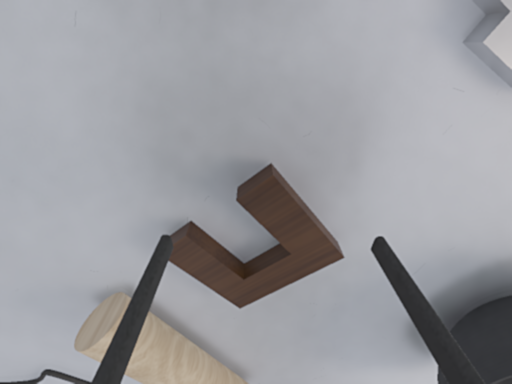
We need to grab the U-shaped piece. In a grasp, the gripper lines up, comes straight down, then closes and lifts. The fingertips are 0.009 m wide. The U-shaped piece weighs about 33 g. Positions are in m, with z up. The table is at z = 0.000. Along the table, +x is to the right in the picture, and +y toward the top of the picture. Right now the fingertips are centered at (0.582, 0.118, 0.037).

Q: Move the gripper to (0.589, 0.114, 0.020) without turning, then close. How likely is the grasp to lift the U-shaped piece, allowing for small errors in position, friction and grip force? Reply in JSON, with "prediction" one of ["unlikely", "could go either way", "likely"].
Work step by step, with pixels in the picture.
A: Open fingertips: (199, 222) and (368, 224)
Their height above the table: 0.020 m
Way in: clear.
Between the pads: nothing. They close 0.007 m short of it.
Answer: {"prediction": "unlikely"}

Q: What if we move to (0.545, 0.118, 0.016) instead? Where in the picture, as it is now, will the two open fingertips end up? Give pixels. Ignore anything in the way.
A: (109, 211) and (279, 212)

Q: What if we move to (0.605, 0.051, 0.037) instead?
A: (235, 327) and (379, 326)

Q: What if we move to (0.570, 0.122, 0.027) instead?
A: (150, 217) and (338, 219)

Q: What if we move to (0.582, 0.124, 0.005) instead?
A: (188, 187) and (348, 189)
